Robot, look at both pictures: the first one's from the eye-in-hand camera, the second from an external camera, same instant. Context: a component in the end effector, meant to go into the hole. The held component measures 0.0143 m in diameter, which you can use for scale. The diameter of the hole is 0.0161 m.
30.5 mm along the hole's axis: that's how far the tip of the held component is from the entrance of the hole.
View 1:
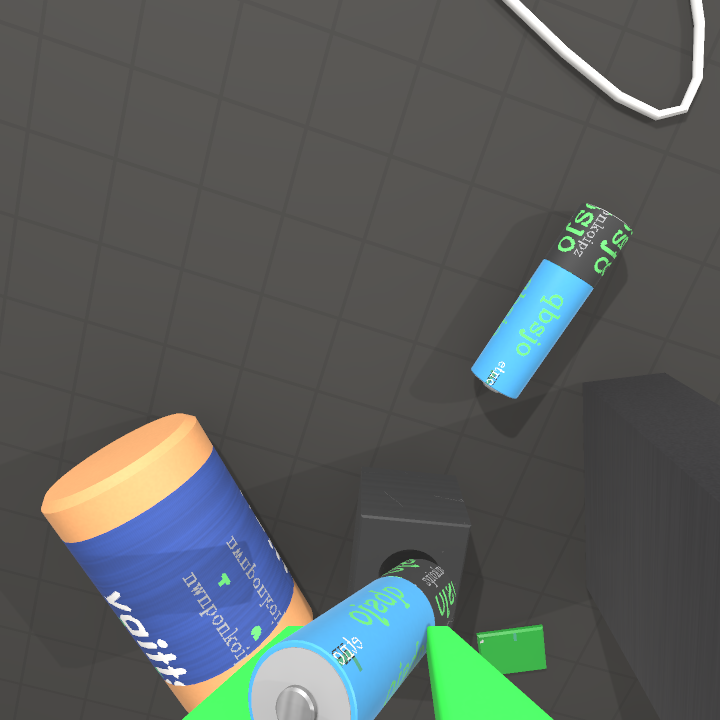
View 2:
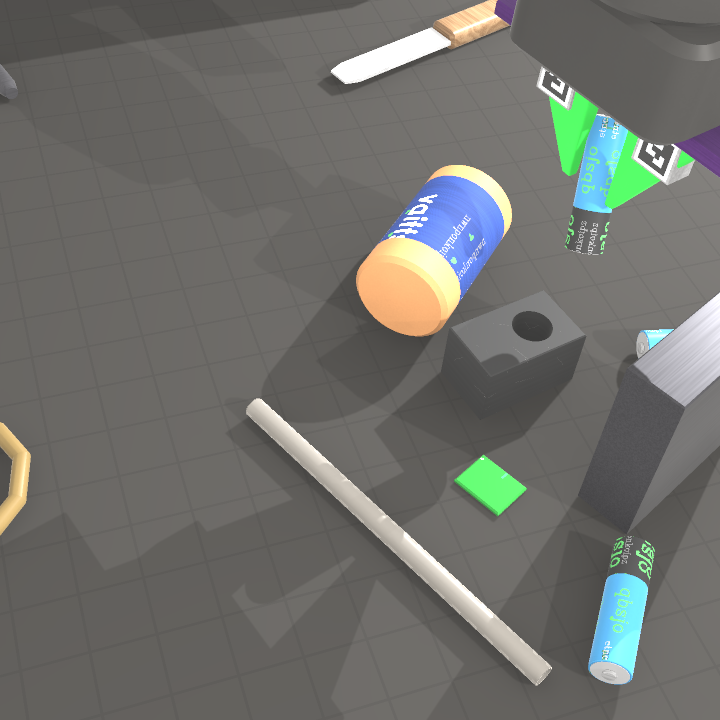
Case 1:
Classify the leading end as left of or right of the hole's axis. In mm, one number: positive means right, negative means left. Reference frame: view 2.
10.6
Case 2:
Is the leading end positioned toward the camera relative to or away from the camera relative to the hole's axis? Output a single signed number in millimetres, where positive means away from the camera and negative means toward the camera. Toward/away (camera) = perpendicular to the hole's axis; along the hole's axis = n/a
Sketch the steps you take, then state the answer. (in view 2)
View 2: leading end at (583,250), hole at (532,326)
View 1: leading end at (420,595), hole at (409,576)
Let g be the gap along the axis, d the offset away from view 2's camera, and s the offset to the right in view 2
s ≈ 10.6 mm
In view 2 it looks 32.3 mm out along the axis: 0.7 g + 0.71 d - 0.01 s = 32.3
In view 1 it looks 3.8 mm out along the axis: 0.61 g - 0.69 d - 0.38 s = 3.8
Solving: g = 30.5 mm, d = 15.6 mm
=> 15.6
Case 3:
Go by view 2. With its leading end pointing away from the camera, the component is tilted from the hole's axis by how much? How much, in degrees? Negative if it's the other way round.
-32
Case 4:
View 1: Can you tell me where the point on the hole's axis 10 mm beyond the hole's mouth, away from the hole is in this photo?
(412,603)
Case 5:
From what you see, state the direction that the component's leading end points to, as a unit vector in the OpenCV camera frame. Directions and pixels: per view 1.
[0.37, 0.12, 0.92]
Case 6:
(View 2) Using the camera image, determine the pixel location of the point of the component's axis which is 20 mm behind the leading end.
(594,198)
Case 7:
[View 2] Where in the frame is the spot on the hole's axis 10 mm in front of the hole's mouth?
(537,308)
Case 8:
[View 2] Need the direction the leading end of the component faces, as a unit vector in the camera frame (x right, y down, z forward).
[-0.15, 0.95, 0.28]
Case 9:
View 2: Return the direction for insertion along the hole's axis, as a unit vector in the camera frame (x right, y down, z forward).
[-0.08, 0.66, 0.75]
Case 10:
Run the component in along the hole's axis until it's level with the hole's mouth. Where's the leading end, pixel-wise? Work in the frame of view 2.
(566,306)
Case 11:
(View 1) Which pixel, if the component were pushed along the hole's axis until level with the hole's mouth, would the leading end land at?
(409,512)
